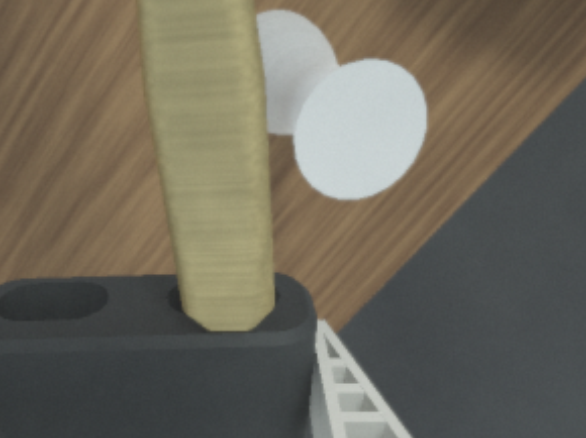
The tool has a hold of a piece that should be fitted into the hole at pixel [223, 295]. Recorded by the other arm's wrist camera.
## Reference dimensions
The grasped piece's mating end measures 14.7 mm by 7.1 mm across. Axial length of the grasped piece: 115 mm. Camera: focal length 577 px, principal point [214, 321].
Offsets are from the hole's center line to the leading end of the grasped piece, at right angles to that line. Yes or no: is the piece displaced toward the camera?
Yes
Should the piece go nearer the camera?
No
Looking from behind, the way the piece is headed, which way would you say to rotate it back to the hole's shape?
Counterclockwise.
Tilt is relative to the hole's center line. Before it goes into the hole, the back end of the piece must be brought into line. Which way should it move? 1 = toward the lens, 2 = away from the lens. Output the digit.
2
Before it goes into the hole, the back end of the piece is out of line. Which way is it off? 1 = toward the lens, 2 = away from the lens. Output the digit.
1
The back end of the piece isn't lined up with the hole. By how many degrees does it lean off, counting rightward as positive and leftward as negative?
-4°
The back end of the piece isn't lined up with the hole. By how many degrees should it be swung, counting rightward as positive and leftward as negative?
+4°
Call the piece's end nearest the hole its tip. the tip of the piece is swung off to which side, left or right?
right
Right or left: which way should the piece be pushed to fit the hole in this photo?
It should be pushed to the left.
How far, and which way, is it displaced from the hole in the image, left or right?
1.2 mm right
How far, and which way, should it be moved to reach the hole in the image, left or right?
1.2 mm left
